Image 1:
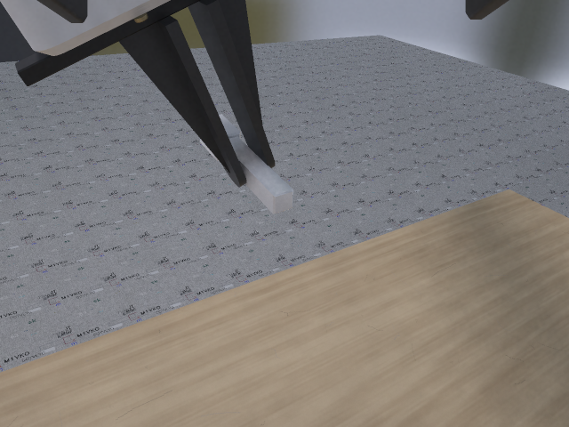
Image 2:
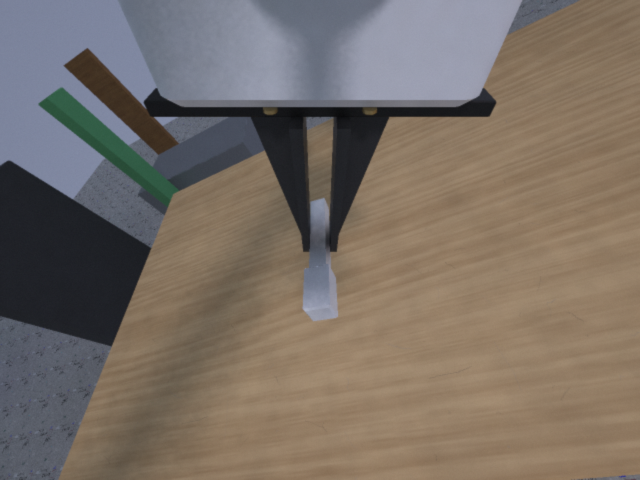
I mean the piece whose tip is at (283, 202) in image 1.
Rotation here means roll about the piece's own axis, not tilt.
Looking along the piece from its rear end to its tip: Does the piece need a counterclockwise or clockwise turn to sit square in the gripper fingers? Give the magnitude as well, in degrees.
18.8° clockwise
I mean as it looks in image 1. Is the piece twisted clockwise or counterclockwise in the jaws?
Clockwise
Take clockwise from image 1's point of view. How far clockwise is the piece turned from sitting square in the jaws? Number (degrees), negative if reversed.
18.8
